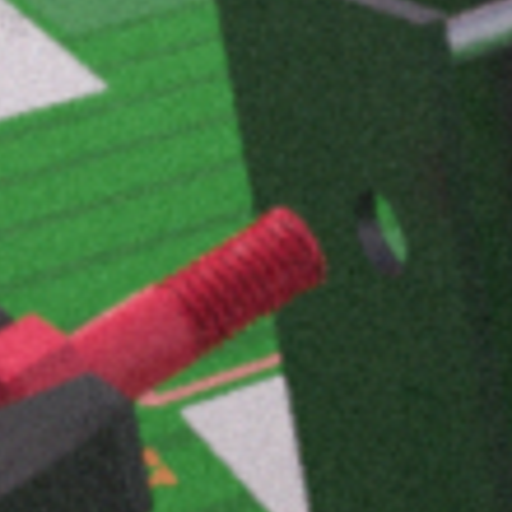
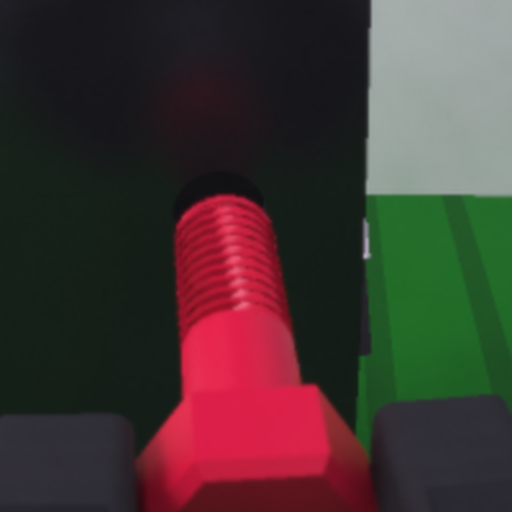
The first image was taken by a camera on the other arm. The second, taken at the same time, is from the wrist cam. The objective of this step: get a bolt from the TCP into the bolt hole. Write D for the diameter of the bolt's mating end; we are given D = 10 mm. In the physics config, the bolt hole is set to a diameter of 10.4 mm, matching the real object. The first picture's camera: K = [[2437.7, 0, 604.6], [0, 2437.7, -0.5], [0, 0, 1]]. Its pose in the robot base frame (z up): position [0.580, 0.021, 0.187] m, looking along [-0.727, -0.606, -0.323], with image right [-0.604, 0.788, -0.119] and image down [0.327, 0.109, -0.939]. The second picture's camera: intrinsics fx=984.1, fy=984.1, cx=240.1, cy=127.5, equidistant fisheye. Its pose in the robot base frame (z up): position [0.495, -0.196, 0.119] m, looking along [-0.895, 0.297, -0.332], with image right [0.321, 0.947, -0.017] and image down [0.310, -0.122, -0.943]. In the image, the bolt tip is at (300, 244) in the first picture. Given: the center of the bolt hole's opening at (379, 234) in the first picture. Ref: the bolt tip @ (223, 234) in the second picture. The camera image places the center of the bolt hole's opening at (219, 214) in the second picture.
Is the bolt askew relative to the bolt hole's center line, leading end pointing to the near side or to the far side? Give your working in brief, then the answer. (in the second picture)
Leading end at (223, 234)
30 mm back along its center line: (251, 462)
If it were straight, that would be at (248, 409)
The difference has a component of 57.1 px to the far side
At about 10.47 px/mm, that's 57.1 / 10.47 = 5.5 mm
Its back end leans asin(5.5 / 30) = 11° that way, so its leading end points to the near side
=> near side

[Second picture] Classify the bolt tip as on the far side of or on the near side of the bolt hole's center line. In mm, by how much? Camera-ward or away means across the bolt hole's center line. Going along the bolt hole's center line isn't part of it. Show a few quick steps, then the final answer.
The second picture: leading end at (223, 234), bolt hole at (219, 214)
The first picture: leading end at (300, 244), bolt hole at (379, 234)
Let g be the gap along the axis, d the offset away from the second picture's camera, and s the offset to the right in the second picture
s ≈ 0.2 mm
In the second picture it looks 1.9 mm out along the axis: 0.42 g + 0.91 d = 1.9
In the first picture it looks 8.6 mm out along the axis: 0.89 g + 0.16 d - 0.42 s = 8.6
Solving: g = 10.2 mm, d = -2.6 mm
=> near side, 2.6 mm

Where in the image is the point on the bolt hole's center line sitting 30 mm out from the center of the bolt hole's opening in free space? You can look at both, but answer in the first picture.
(148, 329)

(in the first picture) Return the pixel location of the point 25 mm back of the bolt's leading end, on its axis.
(113, 362)

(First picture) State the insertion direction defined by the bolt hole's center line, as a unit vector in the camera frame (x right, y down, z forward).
[0.78, -0.29, 0.55]

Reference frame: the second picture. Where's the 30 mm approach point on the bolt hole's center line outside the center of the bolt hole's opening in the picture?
(239, 363)

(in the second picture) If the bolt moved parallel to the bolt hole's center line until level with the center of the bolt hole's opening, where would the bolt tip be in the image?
(218, 194)

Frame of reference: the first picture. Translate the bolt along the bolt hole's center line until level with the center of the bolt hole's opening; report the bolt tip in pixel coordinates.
(375, 214)

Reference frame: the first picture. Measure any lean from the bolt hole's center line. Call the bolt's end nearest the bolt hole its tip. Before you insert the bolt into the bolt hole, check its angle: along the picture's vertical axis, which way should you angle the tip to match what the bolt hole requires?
Down

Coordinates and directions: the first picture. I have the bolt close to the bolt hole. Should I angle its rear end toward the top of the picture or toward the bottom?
Top

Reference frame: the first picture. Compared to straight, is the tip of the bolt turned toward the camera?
Yes

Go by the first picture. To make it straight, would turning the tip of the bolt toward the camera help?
No
